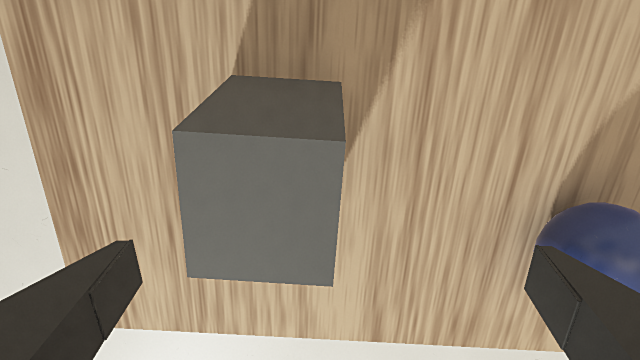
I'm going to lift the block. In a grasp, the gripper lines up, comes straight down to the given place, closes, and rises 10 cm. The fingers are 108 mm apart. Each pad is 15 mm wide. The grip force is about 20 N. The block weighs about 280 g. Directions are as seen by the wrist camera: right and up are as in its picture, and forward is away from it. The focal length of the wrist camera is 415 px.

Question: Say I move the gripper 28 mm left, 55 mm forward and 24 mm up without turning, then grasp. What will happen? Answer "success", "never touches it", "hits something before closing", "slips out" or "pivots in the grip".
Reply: success
